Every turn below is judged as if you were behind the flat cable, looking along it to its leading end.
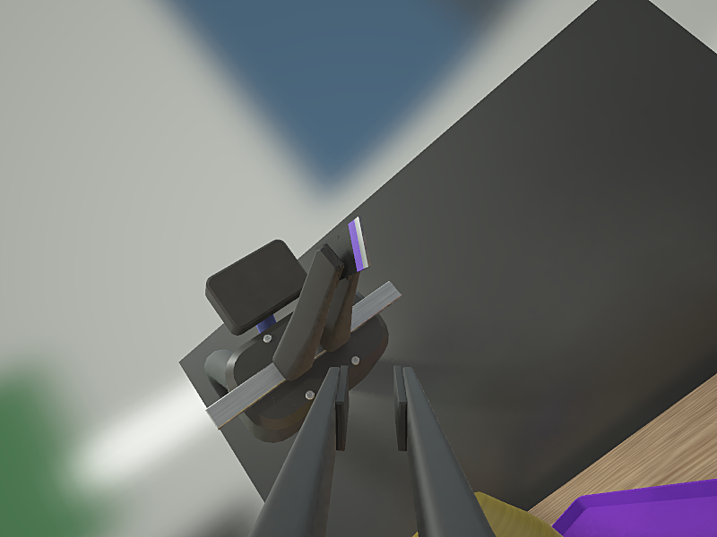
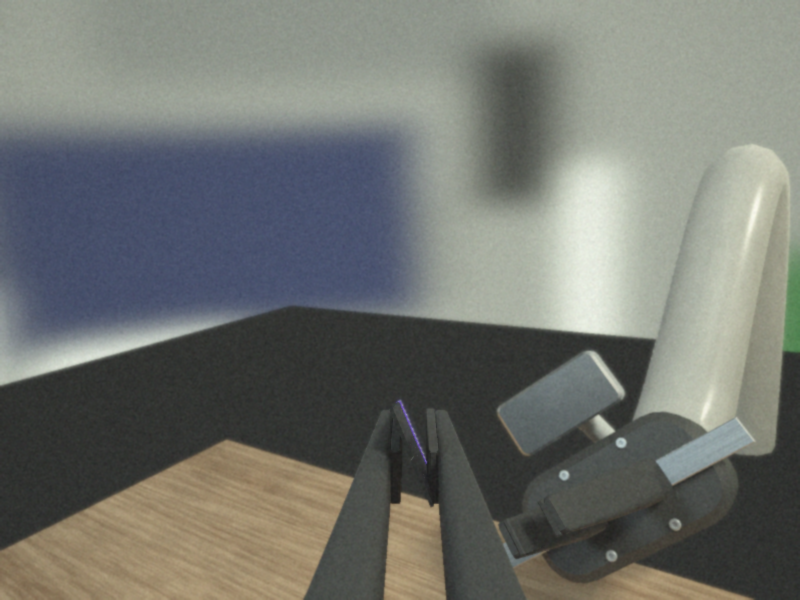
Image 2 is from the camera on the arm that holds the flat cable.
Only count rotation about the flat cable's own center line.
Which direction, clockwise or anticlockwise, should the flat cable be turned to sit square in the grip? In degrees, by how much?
clockwise, 23°
